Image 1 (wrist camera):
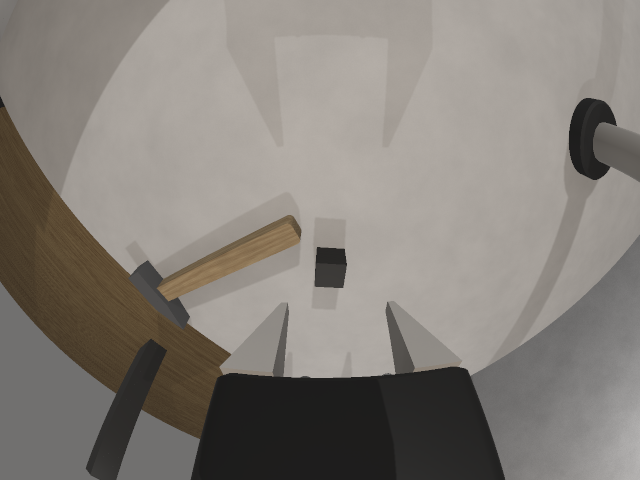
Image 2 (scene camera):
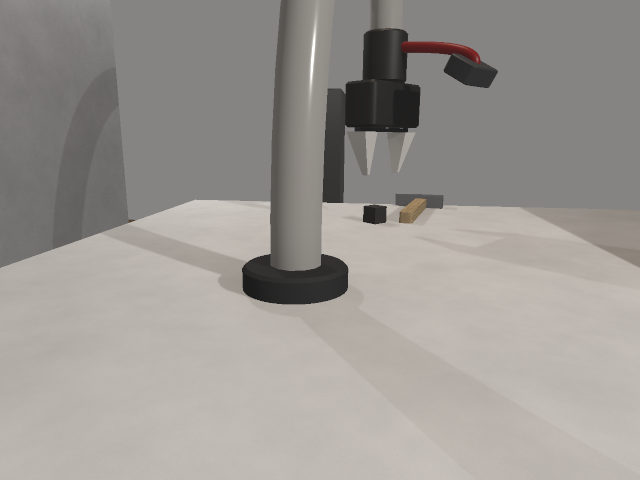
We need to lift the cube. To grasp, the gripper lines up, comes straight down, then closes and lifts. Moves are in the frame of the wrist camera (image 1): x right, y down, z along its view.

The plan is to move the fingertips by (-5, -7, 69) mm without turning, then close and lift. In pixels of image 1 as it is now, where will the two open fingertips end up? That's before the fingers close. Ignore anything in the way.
(292, 279) and (362, 279)

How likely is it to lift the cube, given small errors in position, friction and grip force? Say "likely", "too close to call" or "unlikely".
too close to call

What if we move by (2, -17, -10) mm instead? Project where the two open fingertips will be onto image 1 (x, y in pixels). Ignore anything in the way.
(289, 284) and (395, 283)

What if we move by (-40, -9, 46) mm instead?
(247, 281) and (324, 282)
